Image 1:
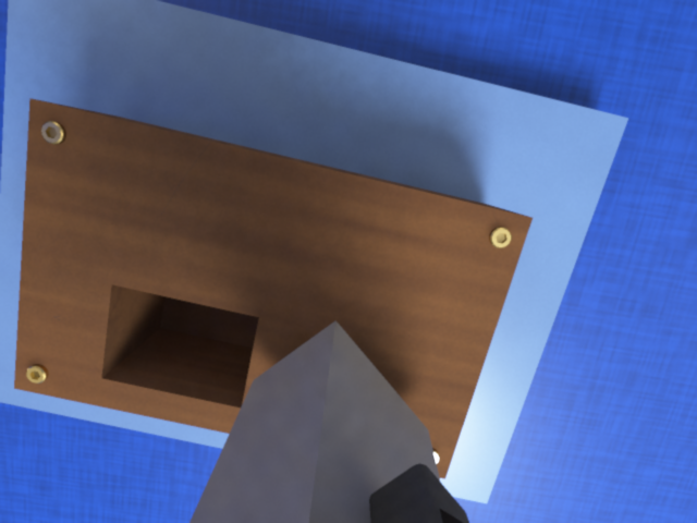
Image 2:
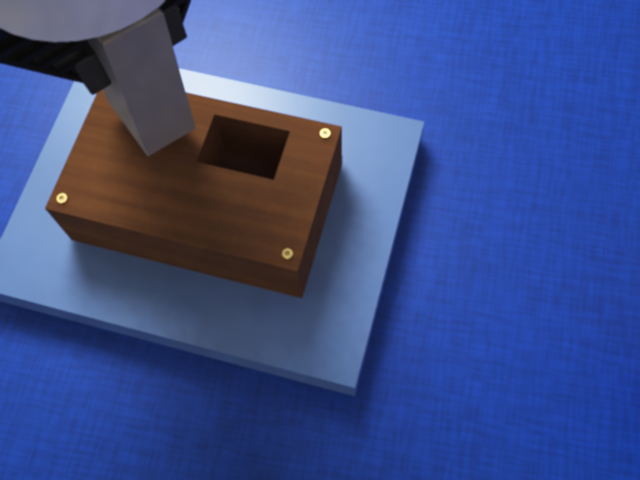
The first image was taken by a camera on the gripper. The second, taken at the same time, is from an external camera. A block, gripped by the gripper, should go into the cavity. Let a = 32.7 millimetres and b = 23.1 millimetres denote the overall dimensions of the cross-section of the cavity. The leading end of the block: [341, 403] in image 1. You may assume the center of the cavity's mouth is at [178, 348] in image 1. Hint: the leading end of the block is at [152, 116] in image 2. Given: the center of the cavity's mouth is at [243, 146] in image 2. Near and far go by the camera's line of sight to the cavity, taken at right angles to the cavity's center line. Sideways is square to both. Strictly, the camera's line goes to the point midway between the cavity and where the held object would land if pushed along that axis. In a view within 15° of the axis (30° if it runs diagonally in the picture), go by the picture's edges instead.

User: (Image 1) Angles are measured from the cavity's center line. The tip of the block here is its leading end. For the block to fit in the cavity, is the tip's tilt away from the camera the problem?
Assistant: No

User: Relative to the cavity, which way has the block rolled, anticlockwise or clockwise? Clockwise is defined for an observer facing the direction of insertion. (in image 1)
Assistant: clockwise

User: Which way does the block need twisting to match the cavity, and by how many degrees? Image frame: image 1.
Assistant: Counterclockwise, 39°

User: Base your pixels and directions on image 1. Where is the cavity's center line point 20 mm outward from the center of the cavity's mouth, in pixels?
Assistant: [134, 395]

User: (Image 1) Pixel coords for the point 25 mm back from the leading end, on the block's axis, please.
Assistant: [335, 495]

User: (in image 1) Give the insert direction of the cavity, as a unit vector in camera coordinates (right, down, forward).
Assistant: [0.01, -0.23, 0.97]

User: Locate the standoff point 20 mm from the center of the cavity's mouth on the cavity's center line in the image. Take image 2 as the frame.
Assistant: [236, 120]

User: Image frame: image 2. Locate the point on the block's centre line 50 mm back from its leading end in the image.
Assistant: [121, 33]

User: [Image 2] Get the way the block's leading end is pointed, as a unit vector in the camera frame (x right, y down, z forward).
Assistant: [0.01, 0.43, 0.90]

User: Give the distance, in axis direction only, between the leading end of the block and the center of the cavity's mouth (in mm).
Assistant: 6.8 mm

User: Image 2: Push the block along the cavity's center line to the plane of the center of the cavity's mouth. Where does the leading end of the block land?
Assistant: [156, 124]

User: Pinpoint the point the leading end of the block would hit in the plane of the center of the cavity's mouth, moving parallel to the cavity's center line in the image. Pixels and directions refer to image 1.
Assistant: [342, 387]
